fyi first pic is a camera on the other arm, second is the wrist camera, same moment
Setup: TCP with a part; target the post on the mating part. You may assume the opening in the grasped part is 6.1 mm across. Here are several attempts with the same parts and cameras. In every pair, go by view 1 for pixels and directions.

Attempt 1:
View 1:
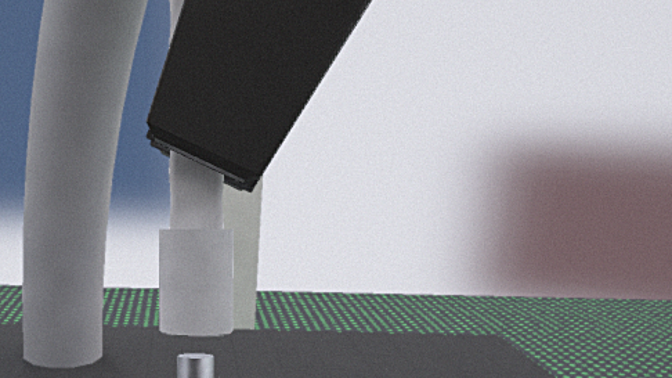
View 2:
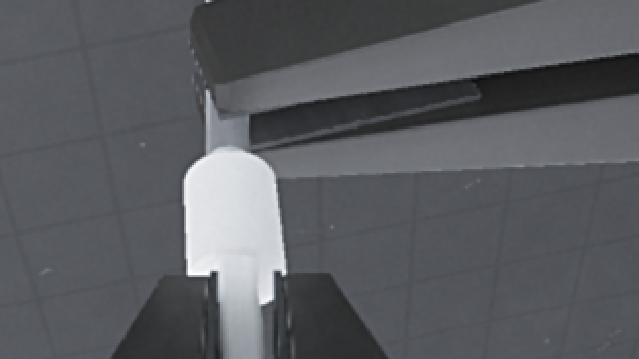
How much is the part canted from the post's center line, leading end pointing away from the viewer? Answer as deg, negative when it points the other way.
2

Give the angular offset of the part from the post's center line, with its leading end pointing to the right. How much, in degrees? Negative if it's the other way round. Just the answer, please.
0

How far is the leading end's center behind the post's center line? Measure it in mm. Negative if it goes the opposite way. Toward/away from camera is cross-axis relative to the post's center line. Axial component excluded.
0.0

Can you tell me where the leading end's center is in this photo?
x=195, y=332

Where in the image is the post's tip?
x=195, y=355

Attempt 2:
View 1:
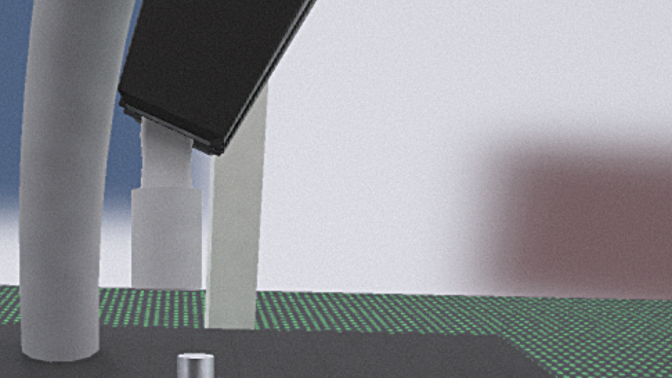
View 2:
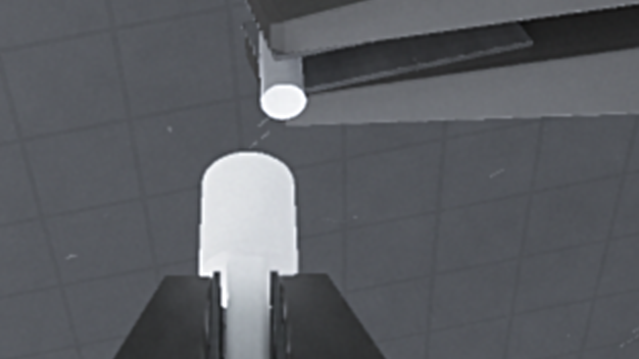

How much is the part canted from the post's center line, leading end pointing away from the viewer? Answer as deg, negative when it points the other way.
-1

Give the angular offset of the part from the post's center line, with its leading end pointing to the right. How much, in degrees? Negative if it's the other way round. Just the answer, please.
0

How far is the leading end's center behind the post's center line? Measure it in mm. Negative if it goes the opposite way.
5.1

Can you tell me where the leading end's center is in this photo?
x=166, y=289

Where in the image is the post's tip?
x=195, y=355

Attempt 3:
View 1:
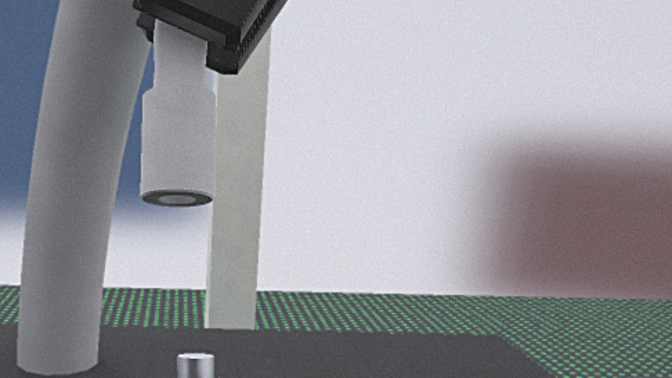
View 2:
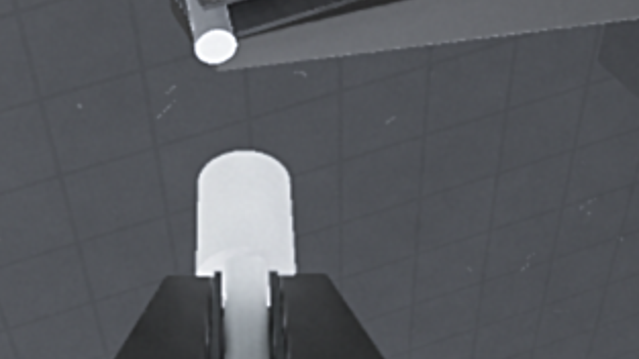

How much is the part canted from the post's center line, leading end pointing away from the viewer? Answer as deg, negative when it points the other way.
-8

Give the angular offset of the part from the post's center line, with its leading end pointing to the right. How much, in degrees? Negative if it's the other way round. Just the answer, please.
-1

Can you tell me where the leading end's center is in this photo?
x=177, y=199

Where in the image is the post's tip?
x=195, y=355

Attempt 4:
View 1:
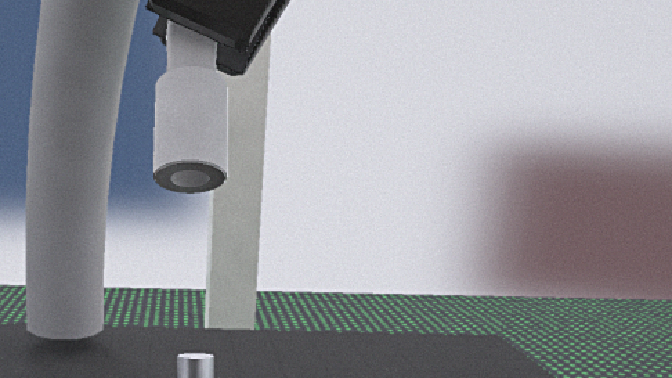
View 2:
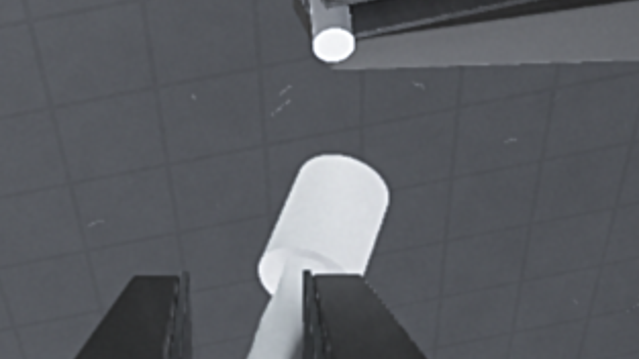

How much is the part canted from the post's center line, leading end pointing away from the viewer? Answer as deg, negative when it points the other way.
-20

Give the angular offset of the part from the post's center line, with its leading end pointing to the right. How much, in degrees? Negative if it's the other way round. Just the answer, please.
0

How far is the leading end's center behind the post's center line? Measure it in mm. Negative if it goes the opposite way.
0.9

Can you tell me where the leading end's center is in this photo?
x=189, y=178

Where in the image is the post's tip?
x=195, y=355

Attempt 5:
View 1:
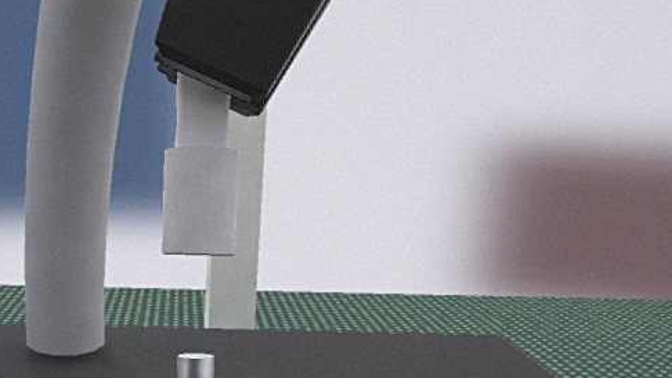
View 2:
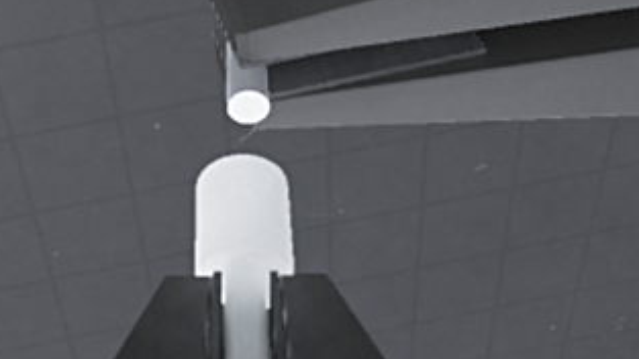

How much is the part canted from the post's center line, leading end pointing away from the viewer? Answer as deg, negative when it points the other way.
0

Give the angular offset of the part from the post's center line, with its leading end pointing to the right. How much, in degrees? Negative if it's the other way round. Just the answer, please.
-1

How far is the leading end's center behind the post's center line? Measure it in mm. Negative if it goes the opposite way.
1.1

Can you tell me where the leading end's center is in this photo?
x=198, y=255

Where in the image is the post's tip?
x=195, y=355
